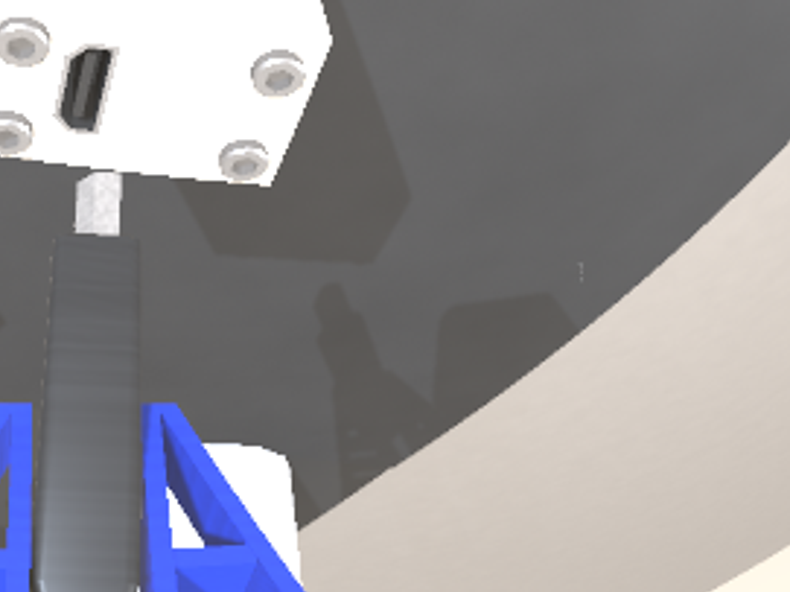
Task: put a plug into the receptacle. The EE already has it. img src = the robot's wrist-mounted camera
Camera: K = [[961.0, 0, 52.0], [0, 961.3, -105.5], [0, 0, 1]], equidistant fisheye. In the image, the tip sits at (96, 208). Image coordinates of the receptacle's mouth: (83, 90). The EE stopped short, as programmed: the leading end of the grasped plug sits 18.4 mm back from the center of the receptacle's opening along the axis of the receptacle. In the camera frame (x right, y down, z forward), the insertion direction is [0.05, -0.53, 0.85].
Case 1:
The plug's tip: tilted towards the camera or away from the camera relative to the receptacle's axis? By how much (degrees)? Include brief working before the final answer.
If it were straight, the plug would be seen about 51° from end-on
It's seen about 54° from end-on
Its back end leans 54 - 51 = 3° away from the camera, so its tip points towards the camera
=> Towards, 3°

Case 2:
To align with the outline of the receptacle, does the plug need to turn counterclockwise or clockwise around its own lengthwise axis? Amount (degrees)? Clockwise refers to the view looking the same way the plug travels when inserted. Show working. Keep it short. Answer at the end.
Across its tip, its midline runs from (76, 207) to (116, 209)
Matched to the receptacle, that would run from (76, 205) to (115, 210)
So it's rolled about 7° counterclockwise
=> Clockwise, 7°

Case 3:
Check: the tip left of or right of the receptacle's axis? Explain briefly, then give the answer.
Tip at (96, 208), receptacle at (83, 90)
Gap along the axis ≈ 18.4 mm
Pushed straight in, it lands at (97, 95)
Its miss has a component of 14.1 px right
Scale that way ≈ 7.94 px/mm
Offset = 14.1 / 7.94 = 1.8 mm
=> Right
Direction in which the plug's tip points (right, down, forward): [0.06, -0.58, 0.81]
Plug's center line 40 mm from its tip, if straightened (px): (87, 546)
